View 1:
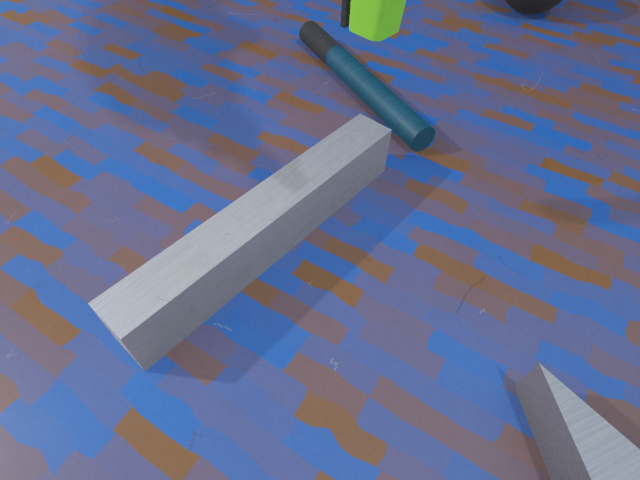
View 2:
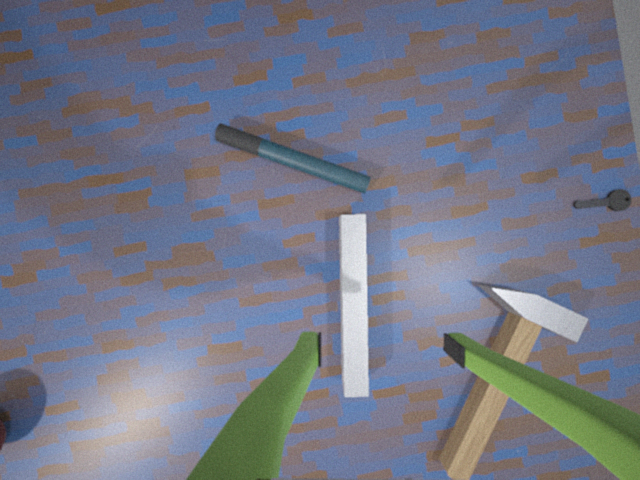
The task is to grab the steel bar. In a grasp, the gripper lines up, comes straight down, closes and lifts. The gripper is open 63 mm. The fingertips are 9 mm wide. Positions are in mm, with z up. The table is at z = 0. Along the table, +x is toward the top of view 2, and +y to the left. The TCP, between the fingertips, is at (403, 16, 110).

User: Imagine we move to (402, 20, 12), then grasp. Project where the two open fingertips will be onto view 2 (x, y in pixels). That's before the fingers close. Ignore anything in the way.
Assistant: (316, 299) and (388, 299)

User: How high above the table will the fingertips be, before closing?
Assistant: 12 mm

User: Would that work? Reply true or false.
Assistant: true

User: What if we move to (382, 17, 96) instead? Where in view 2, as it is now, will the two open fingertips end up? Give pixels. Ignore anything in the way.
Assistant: (320, 369) and (431, 369)

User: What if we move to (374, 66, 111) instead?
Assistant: (224, 396) and (346, 397)

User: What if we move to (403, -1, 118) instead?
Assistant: (357, 347) and (486, 348)

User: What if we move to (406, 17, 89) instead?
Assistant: (319, 321) and (425, 322)

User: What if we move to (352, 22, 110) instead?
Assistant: (310, 437) and (431, 438)

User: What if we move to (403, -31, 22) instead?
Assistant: (376, 300) and (451, 300)

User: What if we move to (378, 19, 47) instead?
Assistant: (317, 341) and (400, 342)

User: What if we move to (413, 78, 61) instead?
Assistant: (232, 299) and (322, 300)
